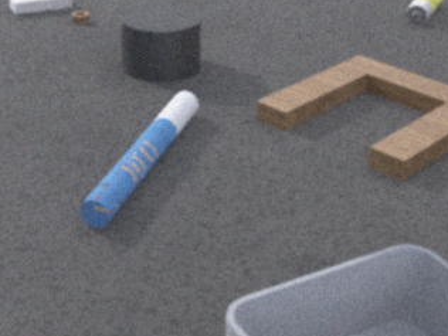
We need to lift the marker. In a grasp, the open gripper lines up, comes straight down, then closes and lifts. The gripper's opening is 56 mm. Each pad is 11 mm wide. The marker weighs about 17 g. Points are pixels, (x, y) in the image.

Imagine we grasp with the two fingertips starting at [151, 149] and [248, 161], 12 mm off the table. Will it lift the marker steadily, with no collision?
No.
